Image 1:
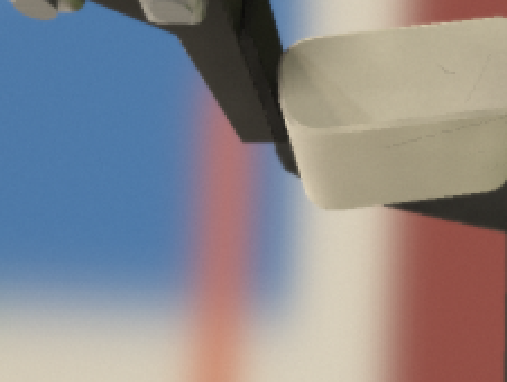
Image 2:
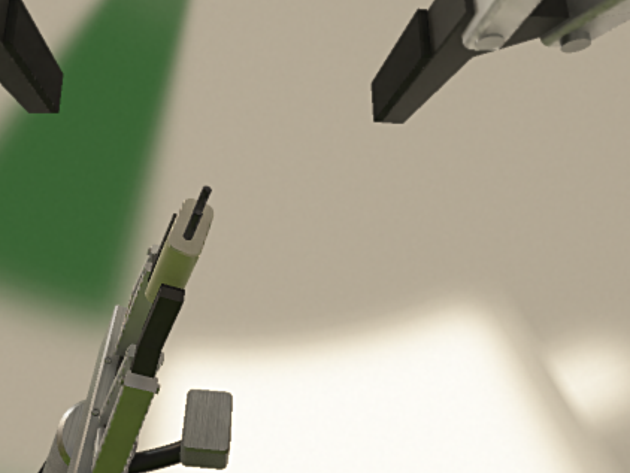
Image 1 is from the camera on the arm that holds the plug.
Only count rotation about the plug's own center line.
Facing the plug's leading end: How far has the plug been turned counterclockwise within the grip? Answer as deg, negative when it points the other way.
-9
